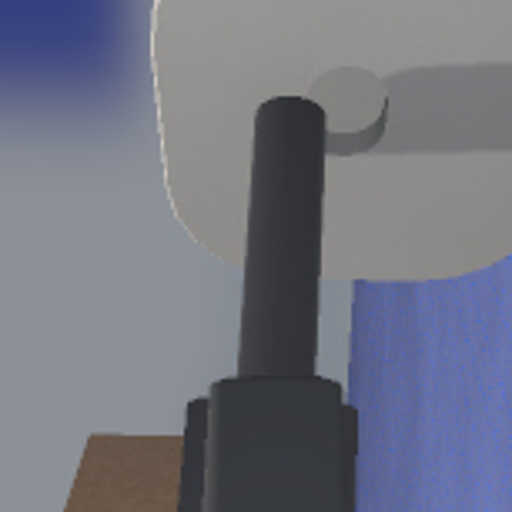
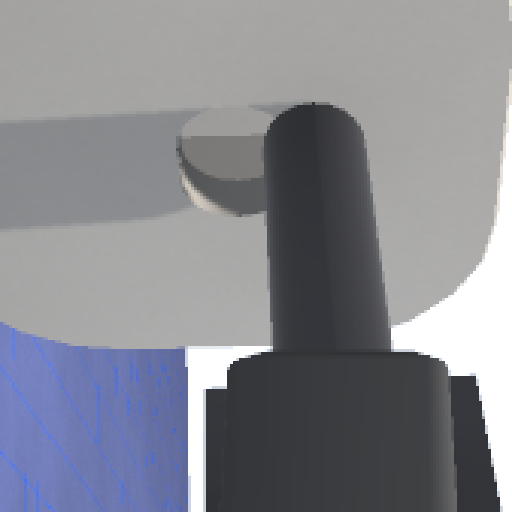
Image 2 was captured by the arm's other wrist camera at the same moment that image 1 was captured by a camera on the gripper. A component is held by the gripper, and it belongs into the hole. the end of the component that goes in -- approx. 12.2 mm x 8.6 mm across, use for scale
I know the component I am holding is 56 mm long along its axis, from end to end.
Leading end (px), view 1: [290, 128]
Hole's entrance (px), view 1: [346, 112]
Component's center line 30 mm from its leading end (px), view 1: [278, 354]
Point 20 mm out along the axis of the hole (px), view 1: [348, 230]
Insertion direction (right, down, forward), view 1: [0.03, -0.82, 0.58]
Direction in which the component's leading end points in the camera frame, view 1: [0.05, -0.94, 0.35]
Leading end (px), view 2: [314, 167]
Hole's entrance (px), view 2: [235, 163]
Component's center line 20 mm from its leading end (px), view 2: [327, 308]
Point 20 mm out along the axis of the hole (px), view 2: [235, 349]
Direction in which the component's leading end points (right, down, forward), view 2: [-0.05, -0.64, 0.76]
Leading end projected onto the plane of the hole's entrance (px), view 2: [313, 152]
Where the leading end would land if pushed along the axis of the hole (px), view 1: [291, 118]
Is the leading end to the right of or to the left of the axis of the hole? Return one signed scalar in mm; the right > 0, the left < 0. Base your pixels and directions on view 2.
6.6
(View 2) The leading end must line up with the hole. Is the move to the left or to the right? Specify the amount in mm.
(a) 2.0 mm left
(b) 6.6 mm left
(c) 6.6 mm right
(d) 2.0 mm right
b
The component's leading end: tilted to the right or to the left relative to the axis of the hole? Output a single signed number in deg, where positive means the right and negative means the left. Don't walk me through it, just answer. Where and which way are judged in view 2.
-1
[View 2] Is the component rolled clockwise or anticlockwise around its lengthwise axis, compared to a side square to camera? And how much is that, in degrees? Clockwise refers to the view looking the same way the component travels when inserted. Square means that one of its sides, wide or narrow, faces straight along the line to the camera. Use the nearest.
Clockwise, 3 deg
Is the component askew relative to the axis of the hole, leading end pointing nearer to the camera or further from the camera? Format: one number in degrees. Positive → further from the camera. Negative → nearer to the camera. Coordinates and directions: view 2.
15
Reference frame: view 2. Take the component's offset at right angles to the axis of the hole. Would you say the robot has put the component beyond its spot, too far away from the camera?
No
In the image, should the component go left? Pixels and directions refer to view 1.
No
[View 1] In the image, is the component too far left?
Yes
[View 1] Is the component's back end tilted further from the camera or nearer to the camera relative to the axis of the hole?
Further
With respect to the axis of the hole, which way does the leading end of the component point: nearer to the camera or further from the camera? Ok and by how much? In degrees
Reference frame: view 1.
Nearer, 15 deg
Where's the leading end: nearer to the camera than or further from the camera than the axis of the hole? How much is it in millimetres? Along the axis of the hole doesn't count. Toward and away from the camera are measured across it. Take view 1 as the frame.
Further, 0.9 mm
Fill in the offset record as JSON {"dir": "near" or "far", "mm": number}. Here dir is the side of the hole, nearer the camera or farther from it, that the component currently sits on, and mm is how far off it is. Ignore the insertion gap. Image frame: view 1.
{"dir": "far", "mm": 0.9}
